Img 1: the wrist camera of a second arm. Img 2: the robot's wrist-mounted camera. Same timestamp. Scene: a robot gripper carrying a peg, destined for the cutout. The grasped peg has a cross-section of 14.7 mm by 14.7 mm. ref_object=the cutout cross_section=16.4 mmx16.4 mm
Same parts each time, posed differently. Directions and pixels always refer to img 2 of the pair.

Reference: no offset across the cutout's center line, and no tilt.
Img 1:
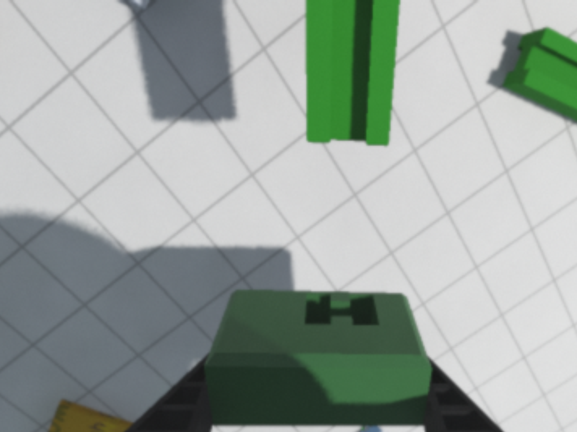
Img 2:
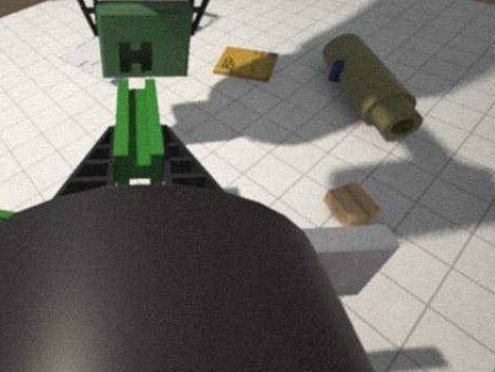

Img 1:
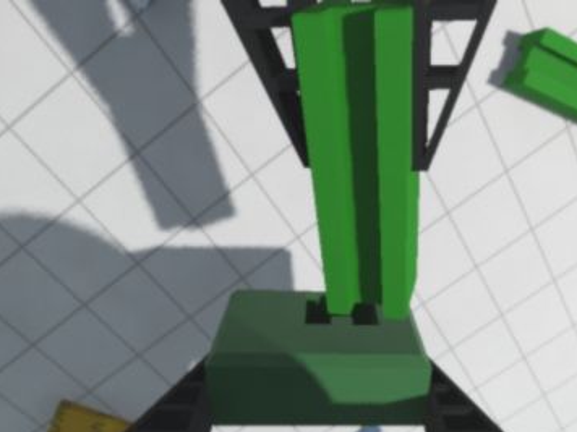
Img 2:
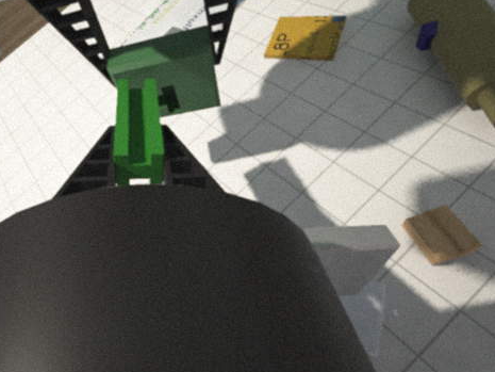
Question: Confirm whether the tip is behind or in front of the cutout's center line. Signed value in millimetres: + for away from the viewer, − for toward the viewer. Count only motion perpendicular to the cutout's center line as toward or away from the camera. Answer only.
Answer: -12.4
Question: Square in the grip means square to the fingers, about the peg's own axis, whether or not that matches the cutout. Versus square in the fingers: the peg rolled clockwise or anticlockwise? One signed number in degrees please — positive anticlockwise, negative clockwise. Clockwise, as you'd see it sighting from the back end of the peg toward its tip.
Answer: 0.0
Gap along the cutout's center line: 9.9 mm

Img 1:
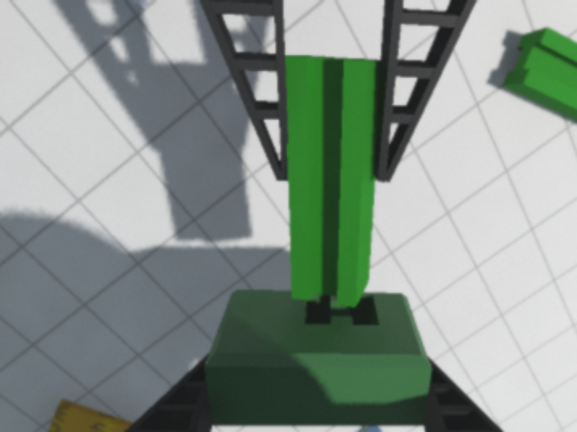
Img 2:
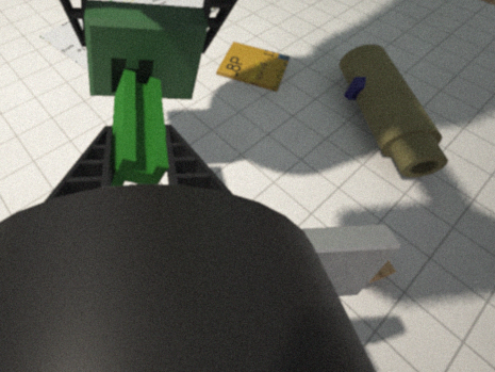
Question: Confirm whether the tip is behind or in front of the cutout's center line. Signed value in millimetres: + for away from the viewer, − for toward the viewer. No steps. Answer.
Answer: 3.6
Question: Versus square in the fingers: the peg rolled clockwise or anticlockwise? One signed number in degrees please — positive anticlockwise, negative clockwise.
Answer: -20.2
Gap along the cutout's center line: 2.8 mm

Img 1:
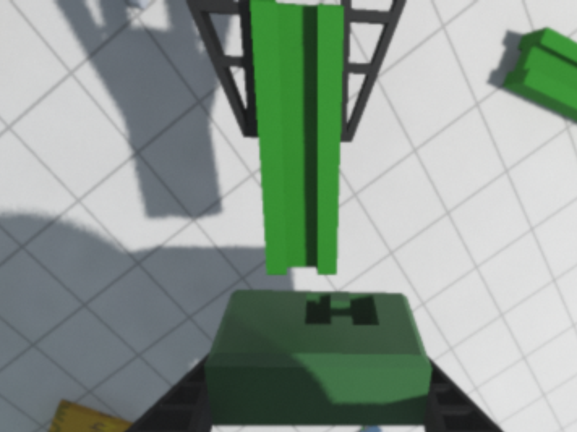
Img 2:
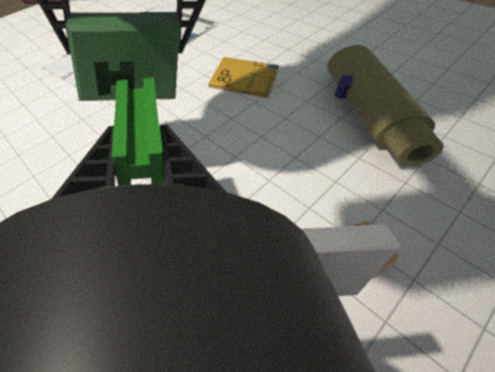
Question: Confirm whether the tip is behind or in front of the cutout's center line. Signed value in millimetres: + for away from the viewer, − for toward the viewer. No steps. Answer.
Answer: 1.5
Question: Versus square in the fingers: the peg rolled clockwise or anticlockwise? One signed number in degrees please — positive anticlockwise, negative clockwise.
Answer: 4.0
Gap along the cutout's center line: 9.9 mm

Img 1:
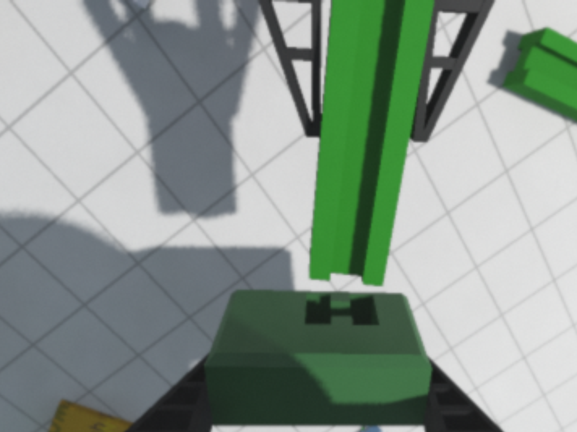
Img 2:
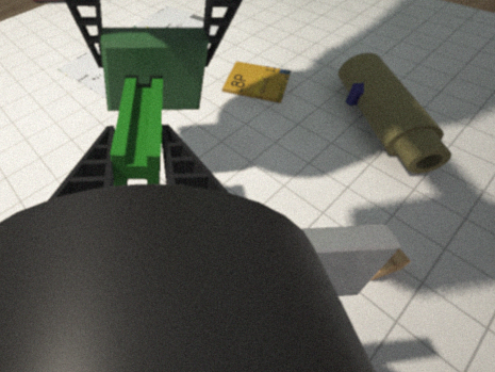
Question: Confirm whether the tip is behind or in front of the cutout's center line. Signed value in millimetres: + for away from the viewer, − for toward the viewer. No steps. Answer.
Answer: -5.8
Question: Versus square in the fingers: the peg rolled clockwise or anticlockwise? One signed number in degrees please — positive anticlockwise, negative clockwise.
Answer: 0.0
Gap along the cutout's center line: 11.7 mm
